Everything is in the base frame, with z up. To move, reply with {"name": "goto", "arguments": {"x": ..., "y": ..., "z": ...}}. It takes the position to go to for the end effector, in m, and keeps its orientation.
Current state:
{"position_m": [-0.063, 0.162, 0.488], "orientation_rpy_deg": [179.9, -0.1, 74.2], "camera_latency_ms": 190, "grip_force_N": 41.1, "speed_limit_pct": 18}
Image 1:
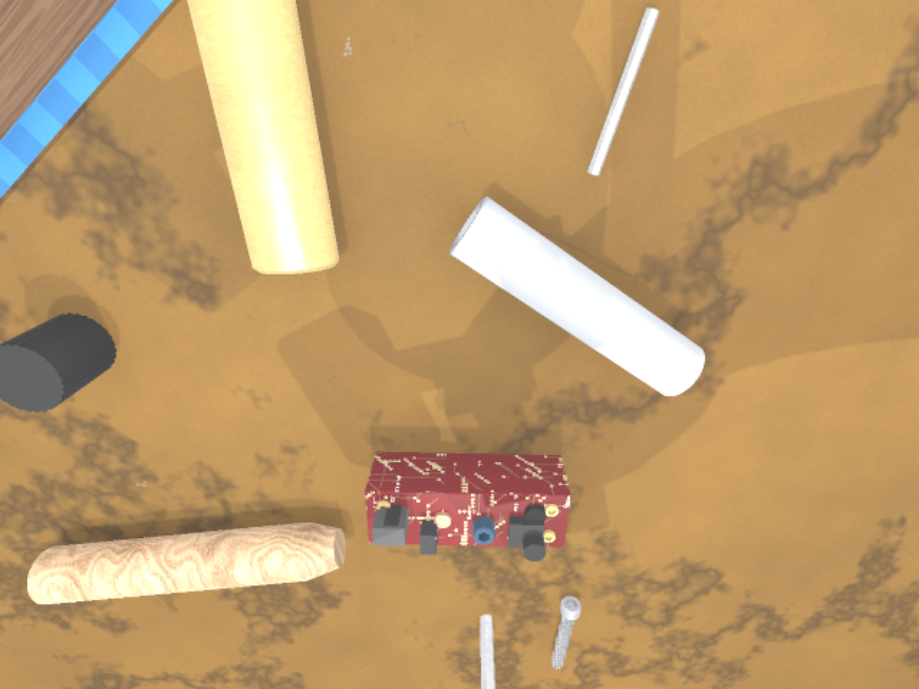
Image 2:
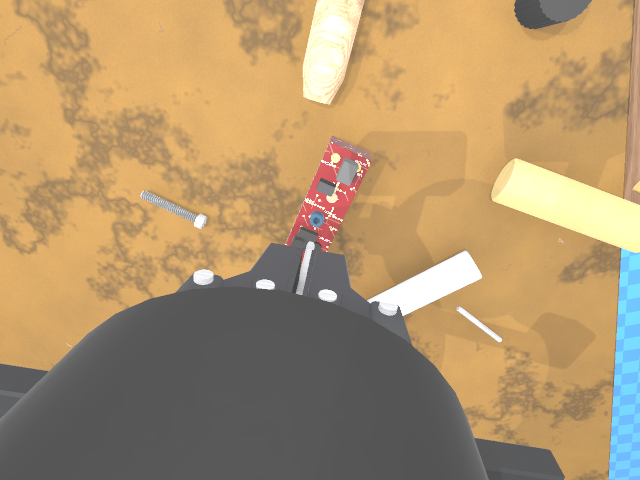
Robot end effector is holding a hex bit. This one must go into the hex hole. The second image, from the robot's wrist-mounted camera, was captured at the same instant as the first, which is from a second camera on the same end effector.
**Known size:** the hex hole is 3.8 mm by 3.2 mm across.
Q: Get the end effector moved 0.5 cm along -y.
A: {"name": "goto", "arguments": {"x": -0.063, "y": 0.157, "z": 0.488}}
